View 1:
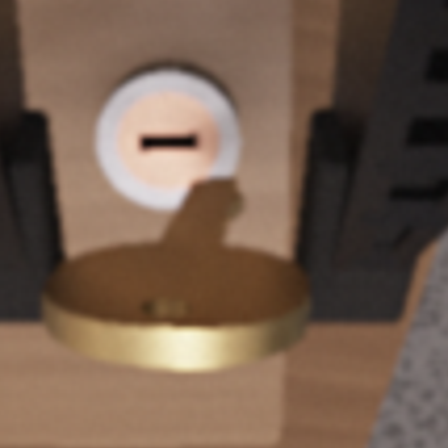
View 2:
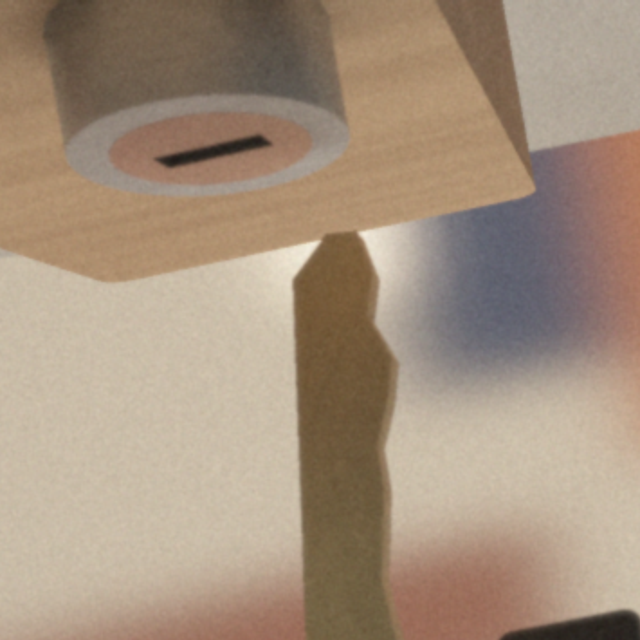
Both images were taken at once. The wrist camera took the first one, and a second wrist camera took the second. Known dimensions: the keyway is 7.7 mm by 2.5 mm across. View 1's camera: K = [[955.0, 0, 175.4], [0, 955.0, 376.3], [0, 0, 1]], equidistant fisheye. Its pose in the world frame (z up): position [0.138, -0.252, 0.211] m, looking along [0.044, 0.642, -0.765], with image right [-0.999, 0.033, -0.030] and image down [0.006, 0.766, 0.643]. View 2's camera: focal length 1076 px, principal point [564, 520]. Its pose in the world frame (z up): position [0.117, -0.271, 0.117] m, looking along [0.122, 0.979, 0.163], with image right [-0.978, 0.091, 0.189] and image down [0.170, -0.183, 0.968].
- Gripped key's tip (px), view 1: [223, 183]
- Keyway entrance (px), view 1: [168, 142]
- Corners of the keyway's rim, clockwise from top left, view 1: [138, 133], [198, 132], [198, 150], [138, 151]
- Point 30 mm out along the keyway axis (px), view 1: [155, 233]
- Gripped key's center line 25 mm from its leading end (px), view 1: [200, 241]
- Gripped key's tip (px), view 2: [345, 237]
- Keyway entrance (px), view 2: [213, 151]
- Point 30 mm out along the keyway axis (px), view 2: [293, 590]
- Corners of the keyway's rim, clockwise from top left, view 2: [151, 157], [260, 133], [274, 144], [169, 168]
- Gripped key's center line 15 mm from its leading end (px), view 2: [354, 450]
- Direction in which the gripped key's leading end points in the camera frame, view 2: [-0.06, -0.99, 0.08]
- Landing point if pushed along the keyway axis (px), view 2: [328, 144]
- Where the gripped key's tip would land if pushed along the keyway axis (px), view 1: [223, 166]

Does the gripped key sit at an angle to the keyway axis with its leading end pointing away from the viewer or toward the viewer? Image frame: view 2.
Away

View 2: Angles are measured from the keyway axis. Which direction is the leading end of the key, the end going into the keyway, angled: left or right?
right

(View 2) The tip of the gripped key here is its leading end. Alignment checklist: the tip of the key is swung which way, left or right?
right

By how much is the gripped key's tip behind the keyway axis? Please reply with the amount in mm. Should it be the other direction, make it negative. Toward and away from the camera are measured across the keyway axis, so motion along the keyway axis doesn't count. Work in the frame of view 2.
1.0

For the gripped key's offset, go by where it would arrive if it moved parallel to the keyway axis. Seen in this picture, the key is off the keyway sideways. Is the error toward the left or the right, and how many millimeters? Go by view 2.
Toward the right, 7.7 mm

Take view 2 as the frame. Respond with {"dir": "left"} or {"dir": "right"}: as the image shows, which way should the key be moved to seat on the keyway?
{"dir": "left"}
